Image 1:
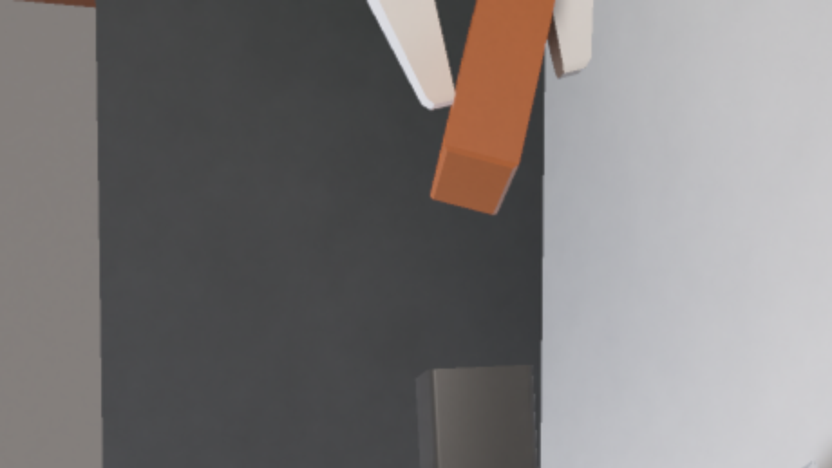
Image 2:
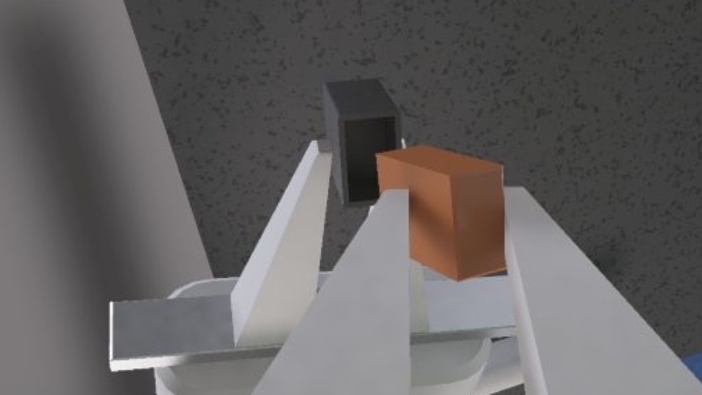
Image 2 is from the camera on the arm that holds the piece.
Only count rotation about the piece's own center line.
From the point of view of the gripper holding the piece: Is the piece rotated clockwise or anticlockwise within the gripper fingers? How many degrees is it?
anticlockwise, 4°

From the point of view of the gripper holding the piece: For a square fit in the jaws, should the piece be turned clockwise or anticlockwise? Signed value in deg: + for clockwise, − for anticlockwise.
4
